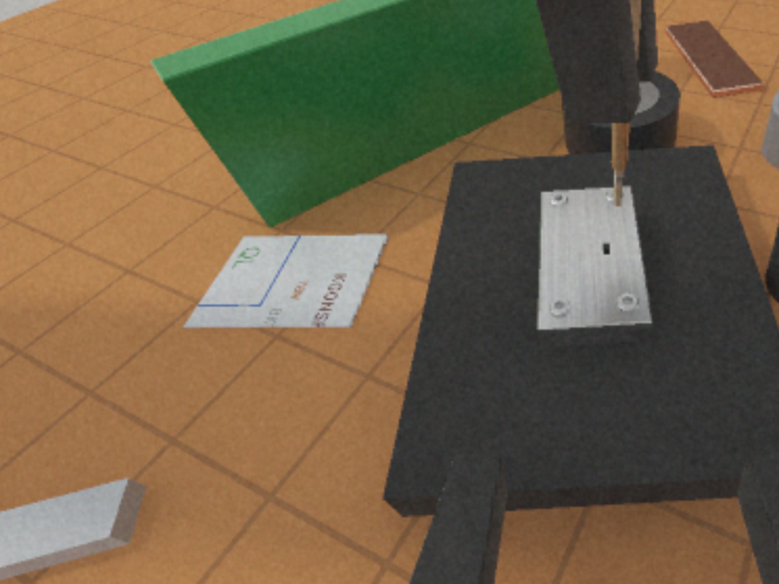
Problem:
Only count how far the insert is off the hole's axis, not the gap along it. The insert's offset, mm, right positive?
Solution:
3.0 mm
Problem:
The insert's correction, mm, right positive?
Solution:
-3.0 mm
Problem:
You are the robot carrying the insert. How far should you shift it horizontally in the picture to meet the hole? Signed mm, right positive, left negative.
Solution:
-3.0 mm
